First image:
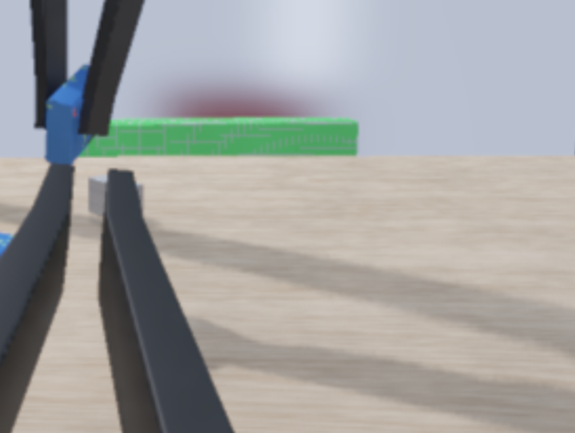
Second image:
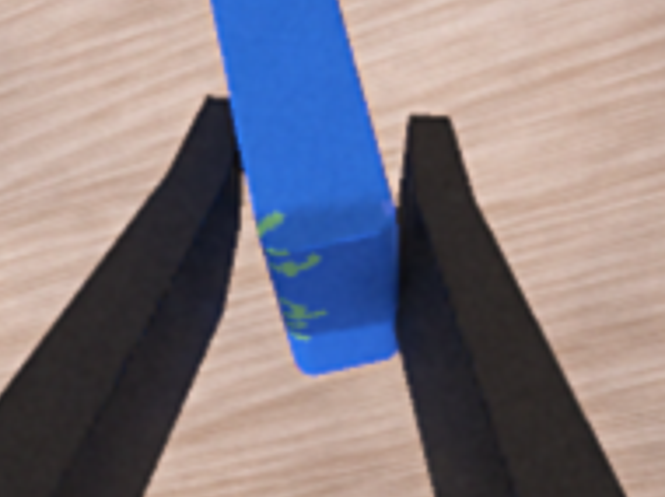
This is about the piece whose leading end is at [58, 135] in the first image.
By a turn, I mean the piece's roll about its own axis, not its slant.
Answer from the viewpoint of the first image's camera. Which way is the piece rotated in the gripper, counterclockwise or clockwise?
Clockwise
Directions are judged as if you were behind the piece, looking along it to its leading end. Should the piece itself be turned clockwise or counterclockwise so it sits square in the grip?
Clockwise
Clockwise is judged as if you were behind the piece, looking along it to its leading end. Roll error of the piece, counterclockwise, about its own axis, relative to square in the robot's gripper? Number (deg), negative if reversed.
17
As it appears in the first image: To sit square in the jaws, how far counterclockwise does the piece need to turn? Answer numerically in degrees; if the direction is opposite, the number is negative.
17
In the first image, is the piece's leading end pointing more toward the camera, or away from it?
Toward
